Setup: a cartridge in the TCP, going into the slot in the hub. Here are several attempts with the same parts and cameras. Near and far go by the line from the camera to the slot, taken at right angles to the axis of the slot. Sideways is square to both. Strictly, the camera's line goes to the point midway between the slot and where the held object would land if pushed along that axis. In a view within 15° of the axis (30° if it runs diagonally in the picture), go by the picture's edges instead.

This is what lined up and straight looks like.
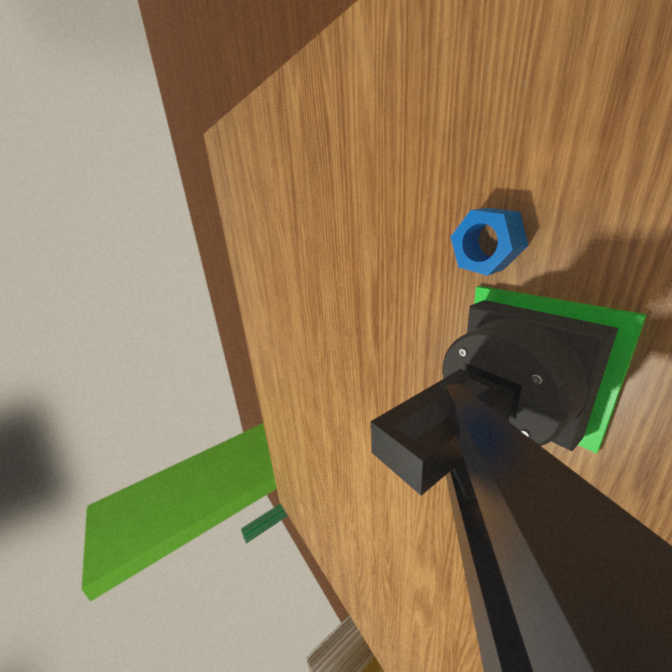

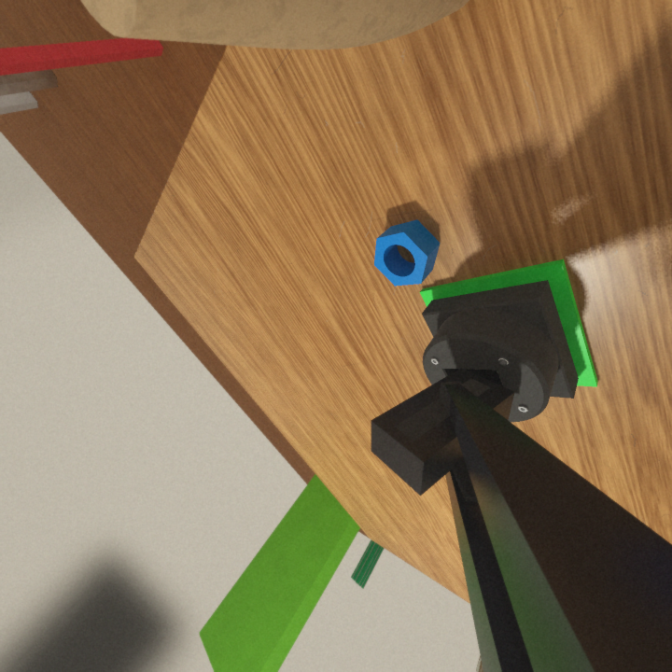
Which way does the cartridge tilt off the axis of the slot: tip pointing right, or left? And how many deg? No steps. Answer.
right, 18.0 degrees
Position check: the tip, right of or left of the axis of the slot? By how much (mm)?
right, 6.3 mm
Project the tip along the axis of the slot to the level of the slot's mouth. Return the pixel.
(488, 384)

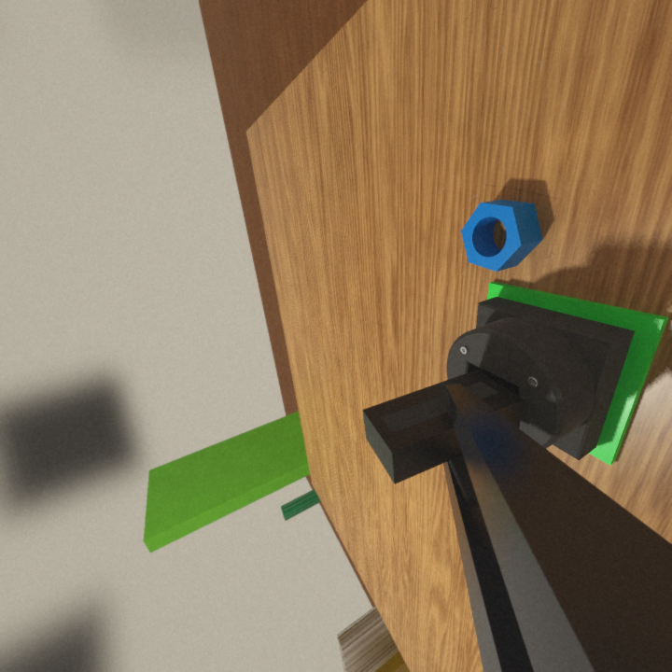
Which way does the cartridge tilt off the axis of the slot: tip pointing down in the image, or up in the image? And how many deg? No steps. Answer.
down, 4.9 degrees
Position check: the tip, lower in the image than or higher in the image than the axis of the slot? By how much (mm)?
lower, 5.1 mm
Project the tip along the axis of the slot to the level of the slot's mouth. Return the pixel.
(500, 396)

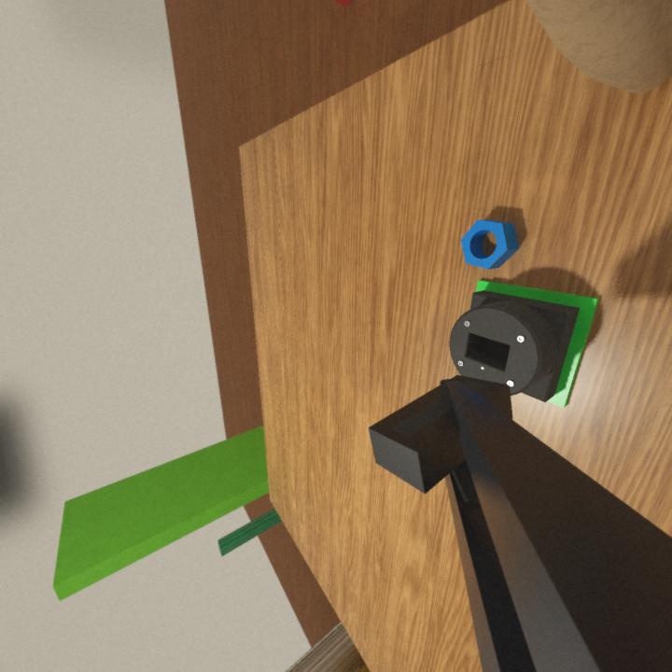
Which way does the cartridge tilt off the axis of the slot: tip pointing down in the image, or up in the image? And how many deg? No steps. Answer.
up, 3.9 degrees
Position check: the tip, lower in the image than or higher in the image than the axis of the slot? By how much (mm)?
lower, 21.1 mm
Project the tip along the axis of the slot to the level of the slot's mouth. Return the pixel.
(532, 367)
